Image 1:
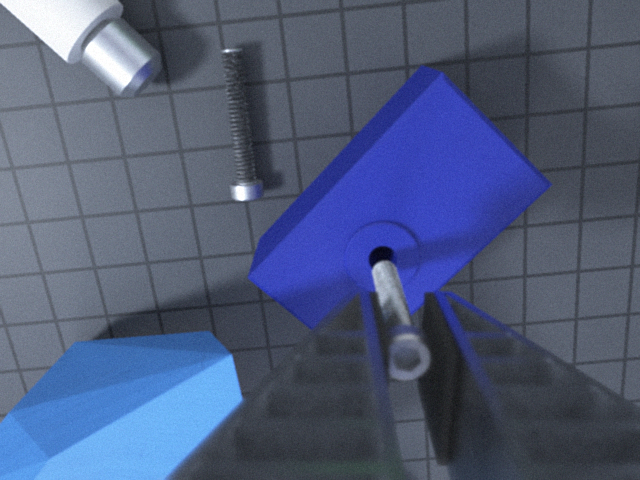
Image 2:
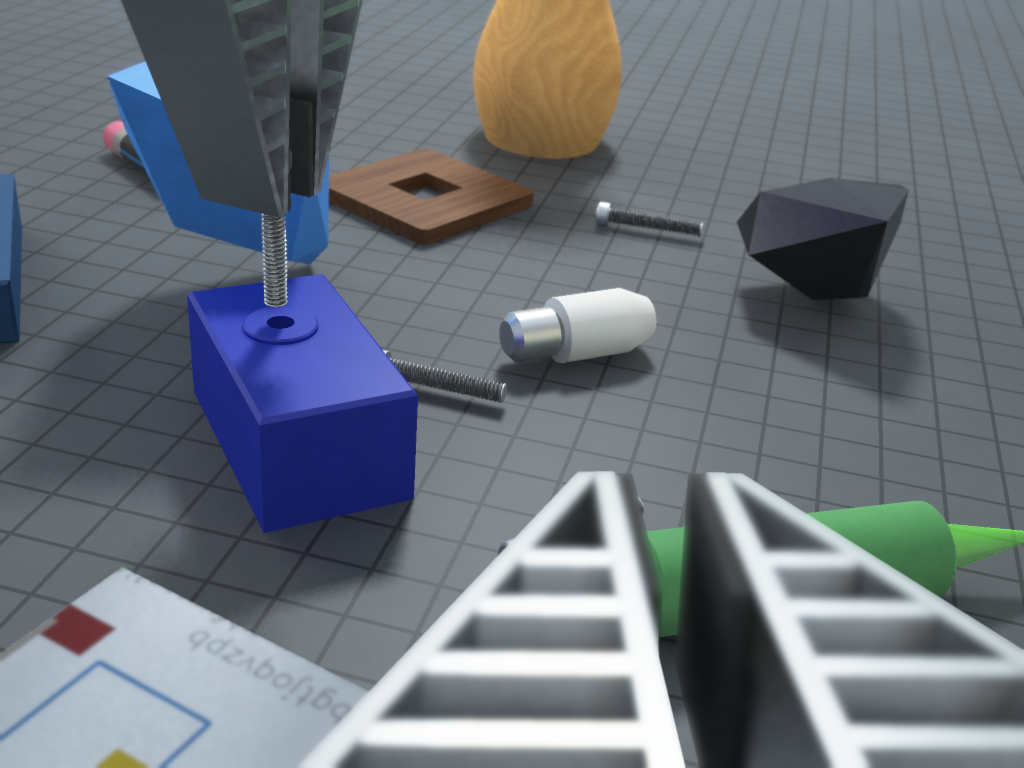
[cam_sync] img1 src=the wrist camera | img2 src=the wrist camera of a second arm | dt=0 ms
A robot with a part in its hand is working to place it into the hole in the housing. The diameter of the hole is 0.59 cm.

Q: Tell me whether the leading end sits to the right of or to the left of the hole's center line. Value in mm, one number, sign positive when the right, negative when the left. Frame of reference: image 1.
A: 0
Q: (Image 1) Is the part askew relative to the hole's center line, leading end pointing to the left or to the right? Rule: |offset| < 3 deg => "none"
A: none
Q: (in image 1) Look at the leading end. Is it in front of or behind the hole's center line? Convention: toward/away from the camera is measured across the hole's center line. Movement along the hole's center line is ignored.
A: behind
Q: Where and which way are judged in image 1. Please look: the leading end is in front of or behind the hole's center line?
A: behind
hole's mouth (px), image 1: (382, 259)
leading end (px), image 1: (384, 271)
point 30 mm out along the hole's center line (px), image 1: (400, 326)
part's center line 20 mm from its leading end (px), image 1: (396, 316)
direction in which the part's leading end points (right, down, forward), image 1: [0.00, -0.34, 0.94]
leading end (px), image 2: (275, 302)
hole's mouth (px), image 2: (280, 322)
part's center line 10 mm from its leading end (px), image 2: (274, 259)
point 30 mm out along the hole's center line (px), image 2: (277, 190)
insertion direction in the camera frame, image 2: [-0.08, 0.86, 0.51]
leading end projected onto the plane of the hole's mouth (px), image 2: (276, 321)
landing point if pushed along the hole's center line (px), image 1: (382, 263)
